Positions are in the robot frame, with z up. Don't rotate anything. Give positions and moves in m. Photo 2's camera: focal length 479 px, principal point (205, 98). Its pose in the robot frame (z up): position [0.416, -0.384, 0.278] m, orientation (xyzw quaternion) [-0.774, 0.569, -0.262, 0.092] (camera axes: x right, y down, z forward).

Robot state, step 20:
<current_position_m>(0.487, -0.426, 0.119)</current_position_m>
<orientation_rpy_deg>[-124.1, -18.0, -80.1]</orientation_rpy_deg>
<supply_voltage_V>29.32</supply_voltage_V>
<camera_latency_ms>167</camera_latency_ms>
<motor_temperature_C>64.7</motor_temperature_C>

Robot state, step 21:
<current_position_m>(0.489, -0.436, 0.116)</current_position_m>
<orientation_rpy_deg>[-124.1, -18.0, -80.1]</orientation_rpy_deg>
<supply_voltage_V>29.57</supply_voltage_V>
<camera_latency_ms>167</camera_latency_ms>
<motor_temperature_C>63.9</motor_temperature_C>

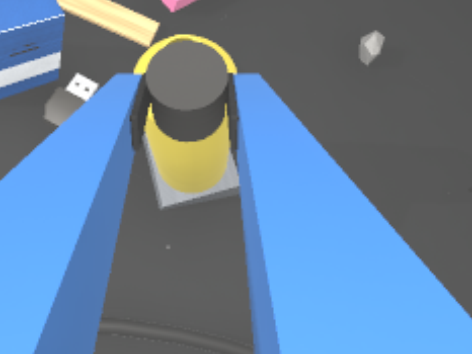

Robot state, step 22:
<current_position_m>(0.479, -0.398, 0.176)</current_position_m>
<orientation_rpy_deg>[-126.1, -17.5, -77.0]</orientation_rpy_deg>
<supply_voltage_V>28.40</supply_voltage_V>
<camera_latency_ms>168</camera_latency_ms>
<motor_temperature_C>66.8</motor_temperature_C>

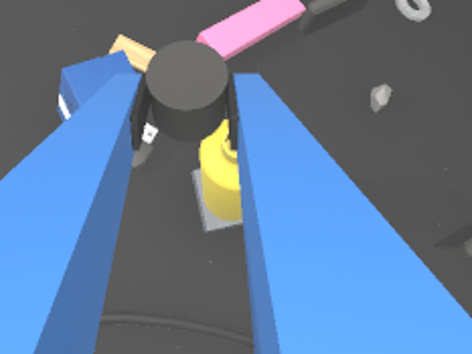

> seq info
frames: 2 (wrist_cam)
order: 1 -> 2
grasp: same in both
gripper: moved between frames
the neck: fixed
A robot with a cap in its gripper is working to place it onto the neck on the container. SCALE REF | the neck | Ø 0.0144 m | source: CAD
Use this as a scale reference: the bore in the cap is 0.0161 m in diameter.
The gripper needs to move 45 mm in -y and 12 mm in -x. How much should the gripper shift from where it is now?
(-0.012, -0.045, 0.000)
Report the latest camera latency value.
168 ms
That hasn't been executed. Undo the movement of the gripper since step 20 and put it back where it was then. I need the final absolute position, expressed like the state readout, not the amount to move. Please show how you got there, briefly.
Now at (0.479, -0.398, 0.176)
Move by (0.008, -0.028, -0.057)
x: 0.479 + 0.008 = 0.487
y: -0.398 - 0.028 = -0.426
z: 0.176 - 0.057 = 0.119
Answer: (0.487, -0.426, 0.119)
